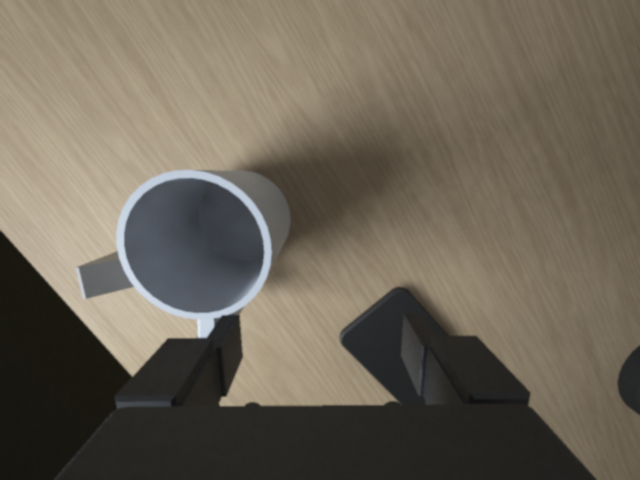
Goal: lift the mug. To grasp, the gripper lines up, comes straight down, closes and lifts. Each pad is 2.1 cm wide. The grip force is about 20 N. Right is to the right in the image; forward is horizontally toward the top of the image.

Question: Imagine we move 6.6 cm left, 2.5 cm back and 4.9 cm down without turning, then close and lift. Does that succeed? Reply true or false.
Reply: true
